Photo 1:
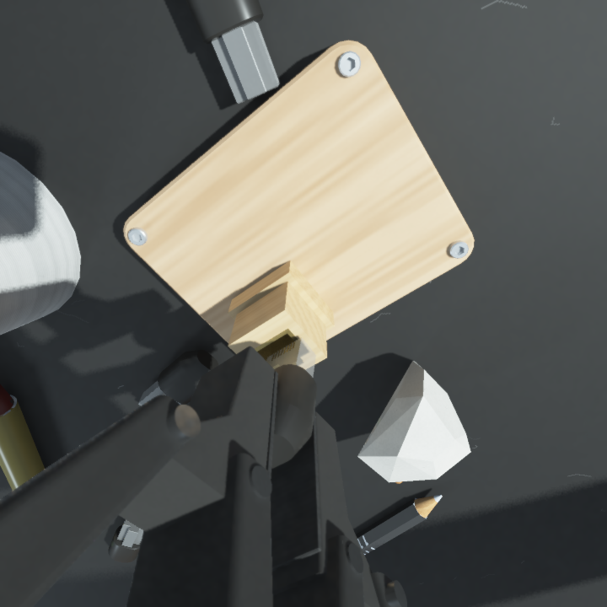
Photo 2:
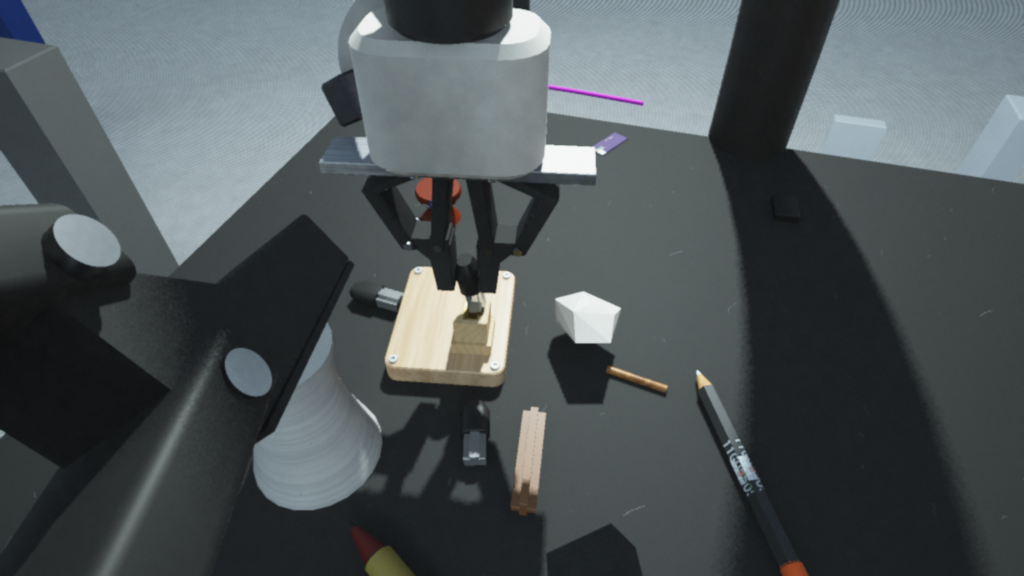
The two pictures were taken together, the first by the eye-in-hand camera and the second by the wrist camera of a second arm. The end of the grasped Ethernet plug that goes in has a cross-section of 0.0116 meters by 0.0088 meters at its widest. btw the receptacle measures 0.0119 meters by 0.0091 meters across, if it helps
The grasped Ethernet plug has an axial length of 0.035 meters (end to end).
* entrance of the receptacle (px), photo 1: (277, 351)
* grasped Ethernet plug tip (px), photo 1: (291, 355)
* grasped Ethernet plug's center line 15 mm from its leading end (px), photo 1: (284, 388)
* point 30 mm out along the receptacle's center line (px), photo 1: (268, 438)
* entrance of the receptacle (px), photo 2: (471, 310)
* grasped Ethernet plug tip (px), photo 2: (476, 305)
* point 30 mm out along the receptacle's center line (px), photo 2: (469, 272)
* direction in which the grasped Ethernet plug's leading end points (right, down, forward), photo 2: [0.14, 0.70, 0.70]
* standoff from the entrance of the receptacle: 1.7 mm
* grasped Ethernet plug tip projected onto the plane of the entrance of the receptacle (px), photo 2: (476, 307)
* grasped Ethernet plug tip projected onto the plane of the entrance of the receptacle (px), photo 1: (292, 351)
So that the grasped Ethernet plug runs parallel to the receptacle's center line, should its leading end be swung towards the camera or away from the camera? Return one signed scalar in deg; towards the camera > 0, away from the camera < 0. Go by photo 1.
6
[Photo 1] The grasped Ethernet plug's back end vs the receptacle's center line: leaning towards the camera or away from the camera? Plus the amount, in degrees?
6 deg towards
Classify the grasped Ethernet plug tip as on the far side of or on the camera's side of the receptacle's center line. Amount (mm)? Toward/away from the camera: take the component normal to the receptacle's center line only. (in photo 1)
0.4 mm to the camera's side
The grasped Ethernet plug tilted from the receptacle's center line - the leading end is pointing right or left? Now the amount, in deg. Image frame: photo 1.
5 deg right
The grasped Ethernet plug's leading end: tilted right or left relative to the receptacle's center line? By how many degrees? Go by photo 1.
5 deg right
